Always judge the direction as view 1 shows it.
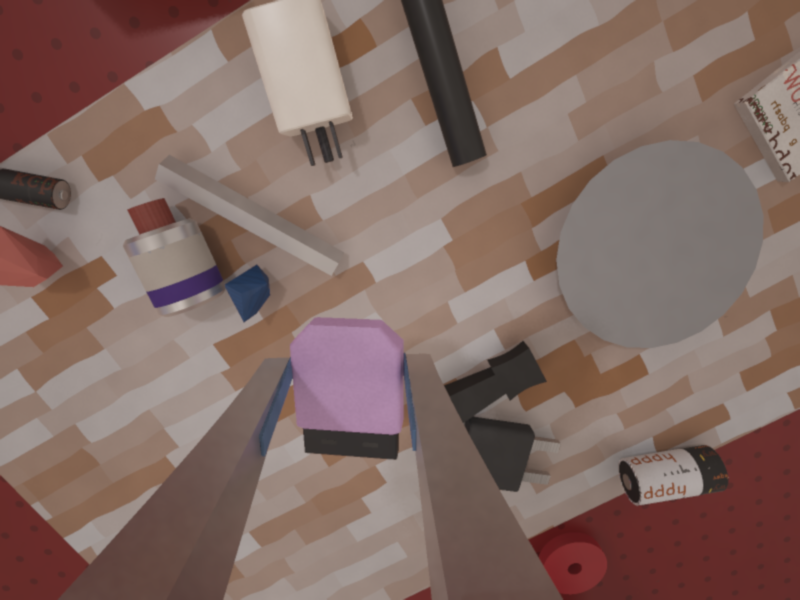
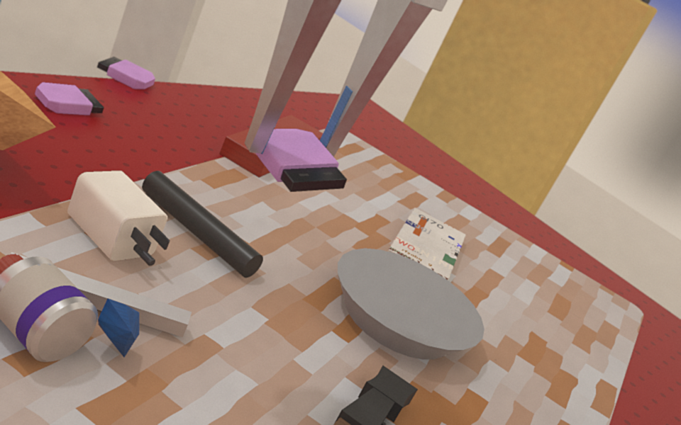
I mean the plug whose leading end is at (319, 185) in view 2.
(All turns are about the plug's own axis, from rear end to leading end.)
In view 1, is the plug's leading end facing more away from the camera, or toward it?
away
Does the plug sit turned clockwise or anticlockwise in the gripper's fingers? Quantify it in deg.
clockwise, 10 degrees
